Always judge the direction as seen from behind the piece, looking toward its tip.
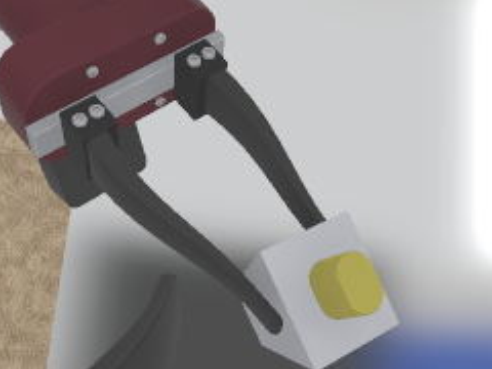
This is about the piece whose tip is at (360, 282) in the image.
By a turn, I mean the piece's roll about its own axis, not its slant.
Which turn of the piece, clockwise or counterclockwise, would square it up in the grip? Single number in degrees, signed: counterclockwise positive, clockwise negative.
-8.5
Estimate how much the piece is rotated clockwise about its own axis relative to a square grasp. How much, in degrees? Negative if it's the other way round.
-8.5
